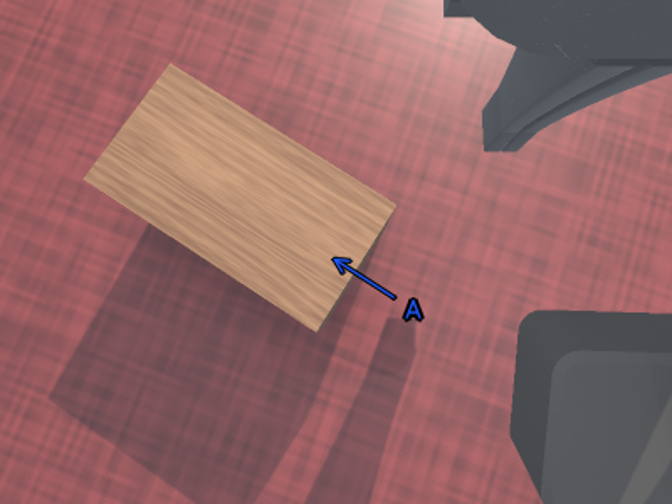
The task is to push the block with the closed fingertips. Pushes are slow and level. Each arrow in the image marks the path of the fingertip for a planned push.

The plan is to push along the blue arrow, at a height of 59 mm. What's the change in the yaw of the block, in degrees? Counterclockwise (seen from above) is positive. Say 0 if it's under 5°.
0
